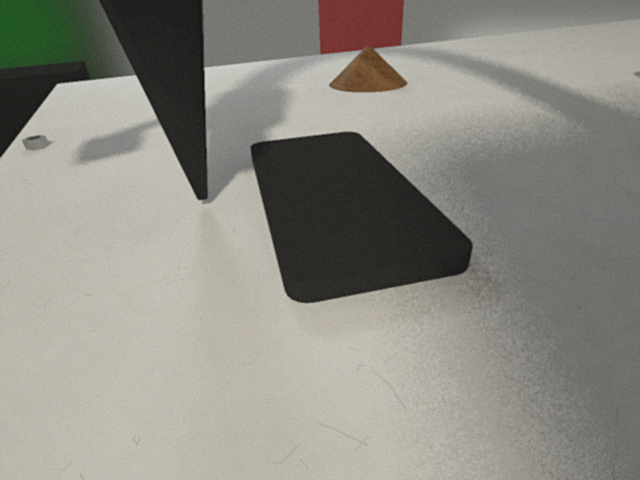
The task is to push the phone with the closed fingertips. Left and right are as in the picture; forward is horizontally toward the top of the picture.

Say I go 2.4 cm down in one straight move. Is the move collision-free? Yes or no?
No
